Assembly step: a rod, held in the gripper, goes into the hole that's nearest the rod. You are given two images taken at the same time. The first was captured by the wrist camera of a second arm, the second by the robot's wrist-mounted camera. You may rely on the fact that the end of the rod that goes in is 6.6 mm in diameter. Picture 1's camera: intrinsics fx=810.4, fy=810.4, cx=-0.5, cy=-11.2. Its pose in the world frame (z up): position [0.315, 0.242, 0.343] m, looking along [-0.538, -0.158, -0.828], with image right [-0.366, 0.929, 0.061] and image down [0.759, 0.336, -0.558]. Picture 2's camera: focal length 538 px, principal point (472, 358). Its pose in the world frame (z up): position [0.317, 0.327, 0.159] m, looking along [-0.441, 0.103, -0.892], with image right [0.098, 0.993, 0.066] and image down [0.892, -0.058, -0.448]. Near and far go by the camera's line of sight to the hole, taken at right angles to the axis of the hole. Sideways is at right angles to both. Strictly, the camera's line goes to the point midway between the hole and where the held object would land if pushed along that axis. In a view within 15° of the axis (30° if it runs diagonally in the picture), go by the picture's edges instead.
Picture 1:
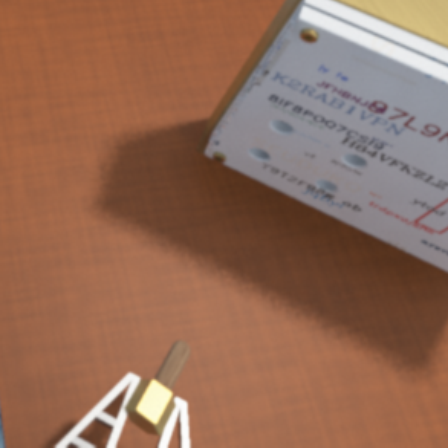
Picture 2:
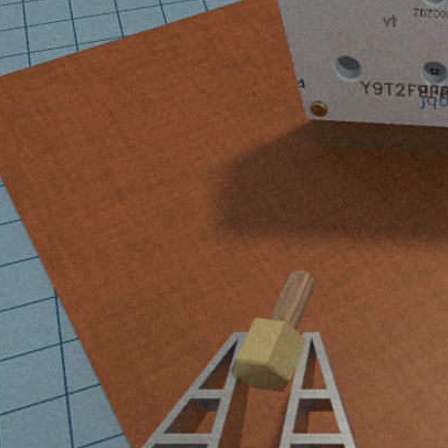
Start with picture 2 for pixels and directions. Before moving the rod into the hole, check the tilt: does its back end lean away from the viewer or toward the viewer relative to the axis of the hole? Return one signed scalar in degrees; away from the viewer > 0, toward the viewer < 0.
-4.0
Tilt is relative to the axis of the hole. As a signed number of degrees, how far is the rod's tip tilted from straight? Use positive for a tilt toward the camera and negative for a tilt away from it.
-4.0°
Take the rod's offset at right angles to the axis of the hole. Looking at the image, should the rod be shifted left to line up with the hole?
No
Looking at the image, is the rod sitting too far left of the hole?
Yes
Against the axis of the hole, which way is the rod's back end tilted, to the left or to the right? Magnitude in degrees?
10.6° left
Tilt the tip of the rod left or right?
Left
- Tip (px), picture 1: (185, 342)
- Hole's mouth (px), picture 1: (258, 154)
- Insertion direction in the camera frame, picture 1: [0.46, -0.72, 0.52]
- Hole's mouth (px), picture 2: (348, 69)
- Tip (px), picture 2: (305, 274)
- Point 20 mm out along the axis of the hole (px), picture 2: (341, 111)
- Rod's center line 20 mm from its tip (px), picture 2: (277, 336)
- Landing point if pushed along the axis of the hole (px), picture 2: (340, 68)
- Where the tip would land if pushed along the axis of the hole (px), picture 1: (252, 151)
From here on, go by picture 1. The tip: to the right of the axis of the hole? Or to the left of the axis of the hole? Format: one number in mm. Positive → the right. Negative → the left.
-2.5
